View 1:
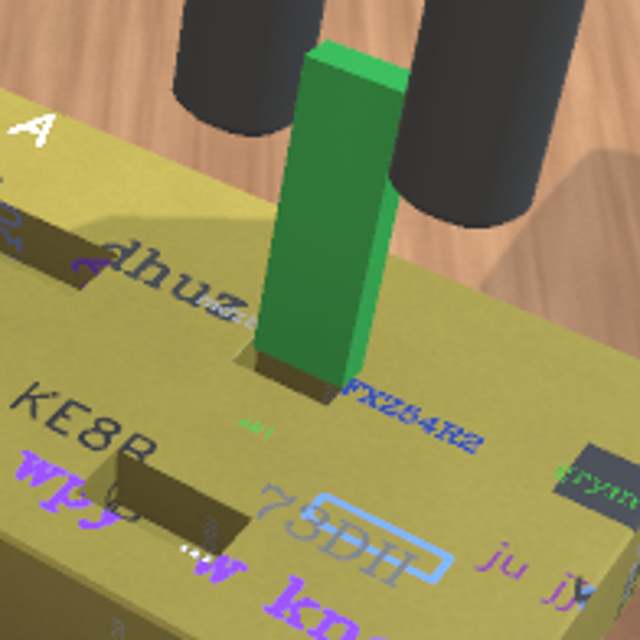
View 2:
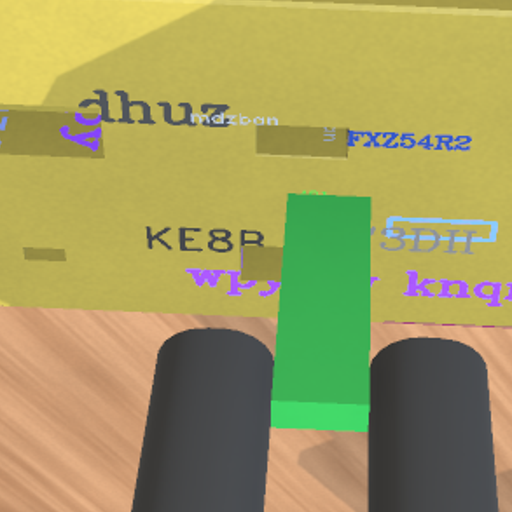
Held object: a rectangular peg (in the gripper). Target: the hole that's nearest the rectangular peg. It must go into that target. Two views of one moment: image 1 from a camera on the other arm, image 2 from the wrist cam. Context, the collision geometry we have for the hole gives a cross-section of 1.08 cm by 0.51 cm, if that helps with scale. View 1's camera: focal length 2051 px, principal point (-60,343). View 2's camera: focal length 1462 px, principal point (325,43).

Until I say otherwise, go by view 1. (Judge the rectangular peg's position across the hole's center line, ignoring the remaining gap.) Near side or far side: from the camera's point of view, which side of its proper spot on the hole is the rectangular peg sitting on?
Near side

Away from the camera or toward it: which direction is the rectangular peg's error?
Toward the camera.

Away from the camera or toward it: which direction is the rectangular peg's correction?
Away from the camera.

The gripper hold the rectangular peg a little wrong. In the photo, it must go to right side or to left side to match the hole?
Left side

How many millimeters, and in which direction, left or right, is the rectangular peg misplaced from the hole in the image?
1.3 mm, right

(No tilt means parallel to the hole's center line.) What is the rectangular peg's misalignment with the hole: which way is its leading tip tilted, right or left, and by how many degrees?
Left, 3 degrees

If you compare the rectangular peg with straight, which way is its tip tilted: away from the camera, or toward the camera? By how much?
Toward the camera, 7 degrees

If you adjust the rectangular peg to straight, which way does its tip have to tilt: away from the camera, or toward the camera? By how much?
Away from the camera, 7 degrees
